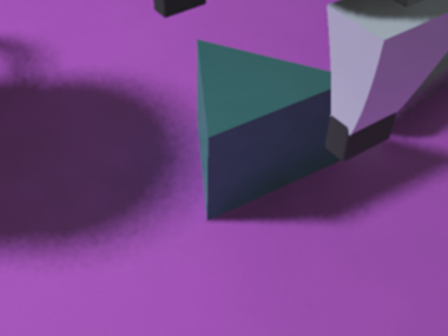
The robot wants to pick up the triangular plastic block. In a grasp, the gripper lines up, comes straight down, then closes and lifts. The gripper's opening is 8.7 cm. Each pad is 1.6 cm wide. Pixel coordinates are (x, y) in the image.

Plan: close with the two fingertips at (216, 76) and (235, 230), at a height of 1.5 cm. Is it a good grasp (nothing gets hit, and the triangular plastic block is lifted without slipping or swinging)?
Yes
